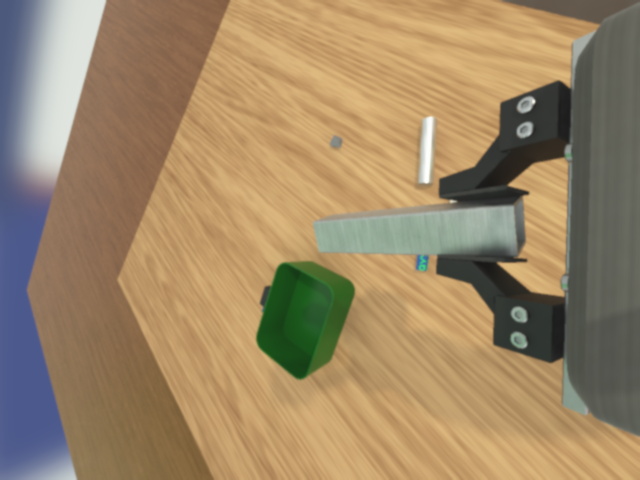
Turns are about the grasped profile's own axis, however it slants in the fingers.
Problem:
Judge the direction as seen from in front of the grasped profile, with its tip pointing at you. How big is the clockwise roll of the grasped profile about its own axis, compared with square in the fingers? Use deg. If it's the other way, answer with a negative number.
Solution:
19
